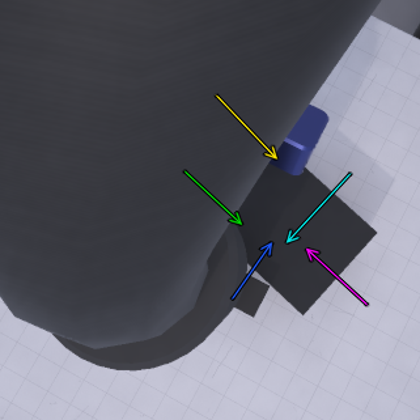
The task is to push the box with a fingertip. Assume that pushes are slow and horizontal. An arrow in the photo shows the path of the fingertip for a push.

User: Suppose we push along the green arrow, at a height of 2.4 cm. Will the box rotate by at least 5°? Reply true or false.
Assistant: true
